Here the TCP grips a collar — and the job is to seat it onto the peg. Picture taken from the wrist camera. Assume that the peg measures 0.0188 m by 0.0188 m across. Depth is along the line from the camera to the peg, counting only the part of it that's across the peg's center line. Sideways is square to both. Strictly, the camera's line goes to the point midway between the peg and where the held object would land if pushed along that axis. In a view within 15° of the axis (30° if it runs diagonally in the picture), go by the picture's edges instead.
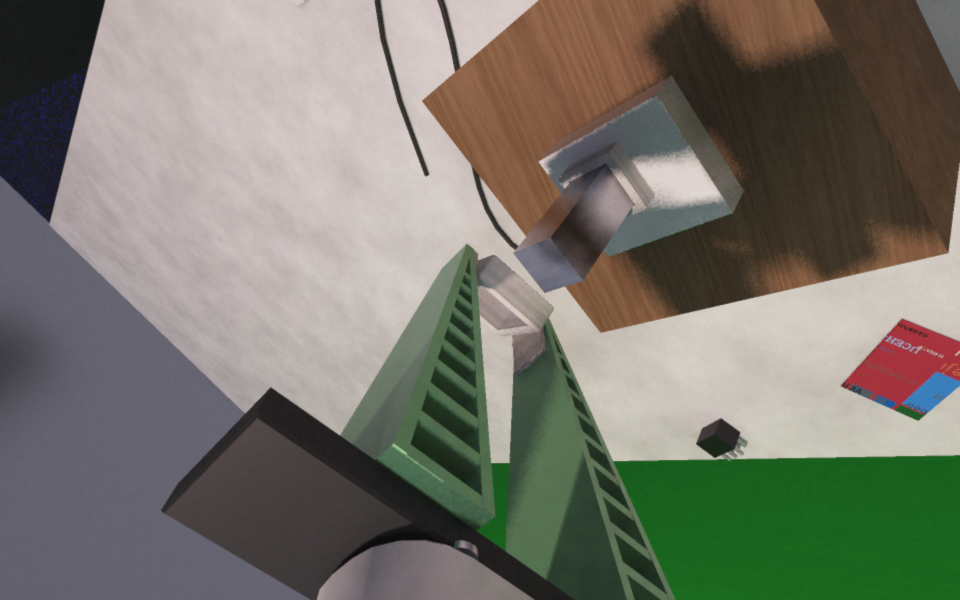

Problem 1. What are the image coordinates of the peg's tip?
[547, 266]
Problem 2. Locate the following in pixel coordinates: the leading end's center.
[504, 287]
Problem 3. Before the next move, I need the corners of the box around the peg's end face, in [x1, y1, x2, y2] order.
[513, 237, 583, 293]
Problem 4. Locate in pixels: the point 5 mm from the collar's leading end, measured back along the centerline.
[496, 299]
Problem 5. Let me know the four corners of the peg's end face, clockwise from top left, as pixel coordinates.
[513, 253], [550, 237], [583, 280], [544, 293]
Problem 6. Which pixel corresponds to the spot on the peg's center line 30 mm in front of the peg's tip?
[504, 324]
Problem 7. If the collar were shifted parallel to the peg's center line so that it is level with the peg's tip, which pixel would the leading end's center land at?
[532, 250]
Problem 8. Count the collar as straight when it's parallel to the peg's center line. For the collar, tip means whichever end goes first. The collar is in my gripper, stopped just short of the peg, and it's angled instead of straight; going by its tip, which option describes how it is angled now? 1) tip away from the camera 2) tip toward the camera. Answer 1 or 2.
2
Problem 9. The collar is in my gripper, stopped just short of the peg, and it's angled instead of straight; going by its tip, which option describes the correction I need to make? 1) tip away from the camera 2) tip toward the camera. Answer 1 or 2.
1
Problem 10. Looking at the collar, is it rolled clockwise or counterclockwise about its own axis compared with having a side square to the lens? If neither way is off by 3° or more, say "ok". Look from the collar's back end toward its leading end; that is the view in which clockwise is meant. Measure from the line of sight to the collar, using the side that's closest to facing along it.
clockwise
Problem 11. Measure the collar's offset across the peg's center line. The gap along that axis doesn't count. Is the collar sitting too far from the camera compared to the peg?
No
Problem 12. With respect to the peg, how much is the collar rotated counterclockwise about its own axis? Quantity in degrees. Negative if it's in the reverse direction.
4
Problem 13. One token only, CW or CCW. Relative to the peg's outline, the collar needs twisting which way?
CW
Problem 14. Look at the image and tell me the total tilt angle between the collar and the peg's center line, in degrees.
15°
